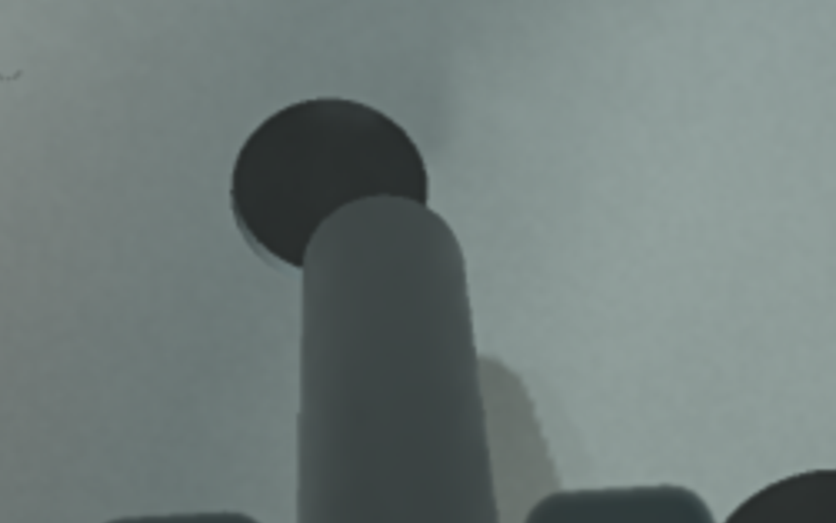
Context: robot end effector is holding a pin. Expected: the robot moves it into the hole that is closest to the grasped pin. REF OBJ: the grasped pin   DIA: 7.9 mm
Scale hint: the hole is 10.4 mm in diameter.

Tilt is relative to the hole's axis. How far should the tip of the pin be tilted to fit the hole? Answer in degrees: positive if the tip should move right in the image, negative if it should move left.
+3°
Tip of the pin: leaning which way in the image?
Left
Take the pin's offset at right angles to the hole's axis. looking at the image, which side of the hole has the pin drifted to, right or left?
right
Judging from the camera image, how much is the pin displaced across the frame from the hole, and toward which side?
3.1 mm toward the right
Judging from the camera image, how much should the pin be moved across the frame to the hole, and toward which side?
3.1 mm toward the left
